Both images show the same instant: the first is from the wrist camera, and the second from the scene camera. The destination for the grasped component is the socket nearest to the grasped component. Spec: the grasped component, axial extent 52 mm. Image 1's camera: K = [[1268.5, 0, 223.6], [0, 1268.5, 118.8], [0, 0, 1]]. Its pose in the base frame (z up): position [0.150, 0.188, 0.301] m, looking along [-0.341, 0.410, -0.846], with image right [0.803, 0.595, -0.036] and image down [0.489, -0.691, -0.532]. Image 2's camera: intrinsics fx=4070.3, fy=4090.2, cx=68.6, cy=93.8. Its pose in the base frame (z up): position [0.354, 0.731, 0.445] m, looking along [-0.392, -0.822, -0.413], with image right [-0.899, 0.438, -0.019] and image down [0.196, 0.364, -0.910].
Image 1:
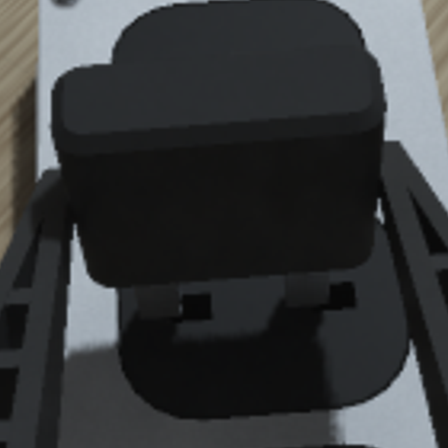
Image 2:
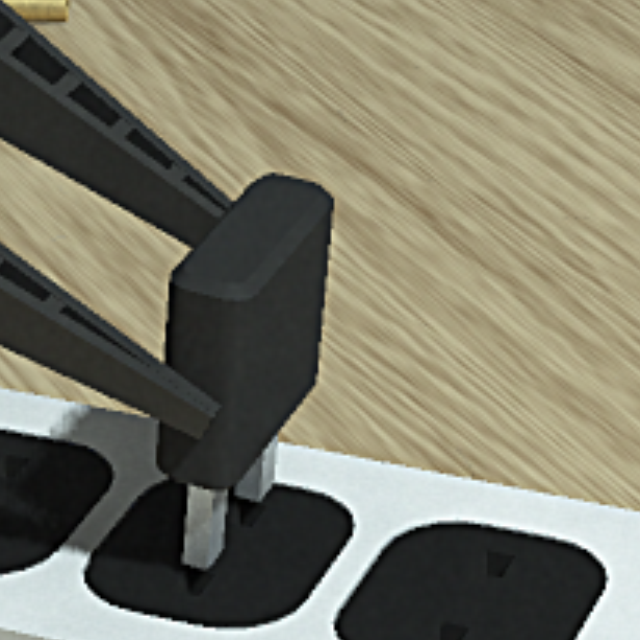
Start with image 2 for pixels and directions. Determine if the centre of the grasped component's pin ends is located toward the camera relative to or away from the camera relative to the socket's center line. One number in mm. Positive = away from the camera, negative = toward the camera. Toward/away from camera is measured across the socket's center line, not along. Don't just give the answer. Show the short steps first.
Image 2: tip at (228, 525), socket at (220, 547)
Image 1: tip at (233, 301), socket at (261, 302)
Let g be the gap along the axis, d the offset away from image 2's camera, and s the offset to the right in image 2
s ≈ 1.3 mm
In image 2 it looks 3.4 mm out along the axis: 0.86 g + 0.51 d = 3.4
In image 1 it looks -4.2 mm across the axis (right is positive): -0.91 d - 0.42 s = -4.2
Solving: g = 1.6 mm, d = 4.0 mm
Answer: 4.0
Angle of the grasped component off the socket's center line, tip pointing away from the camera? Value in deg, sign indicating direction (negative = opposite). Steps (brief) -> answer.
Tip at (228, 525)
50 mm back along its center line: (253, 238)
If it were straight, that would be at (227, 233)
The difference has a component of 3.9 px toward the camera
At about 3.0 px/mm, that's 3.9 / 3.0 = 1.3 mm
Its top leans asin(1.3 / 50) = 1° that way, so its tip points away from the camera
Answer: 1
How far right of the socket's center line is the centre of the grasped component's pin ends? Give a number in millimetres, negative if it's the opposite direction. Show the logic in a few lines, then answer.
Tip at (228, 525), socket at (220, 547)
Gap along the axis ≈ 1.6 mm
Pushed straight in, it lands at (228, 534)
Its miss has a component of 8.7 px right
Scale that way ≈ 6.49 px/mm
Offset = 8.7 / 6.49 = 1.3 mm
Answer: 1.3
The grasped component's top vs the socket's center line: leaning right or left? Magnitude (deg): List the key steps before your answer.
Tip at (228, 525)
50 mm back along its center line: (253, 238)
If it were straight, that would be at (227, 233)
The difference has a component of 25.5 px right
At about 6.7 px/mm, that's 25.5 / 6.7 = 3.8 mm
Its top leans asin(3.8 / 50) = 4° that way, so its tip points left
Answer: right, 4°
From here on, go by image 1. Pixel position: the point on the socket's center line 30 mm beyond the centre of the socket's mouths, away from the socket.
(258, 209)
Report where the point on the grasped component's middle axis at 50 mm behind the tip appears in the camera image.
(217, 99)
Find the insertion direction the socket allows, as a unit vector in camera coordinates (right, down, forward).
[0.04, 0.53, 0.85]
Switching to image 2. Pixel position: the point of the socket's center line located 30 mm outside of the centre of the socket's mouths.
(219, 375)
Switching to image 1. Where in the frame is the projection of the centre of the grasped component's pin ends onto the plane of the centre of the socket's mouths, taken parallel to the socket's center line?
(233, 305)
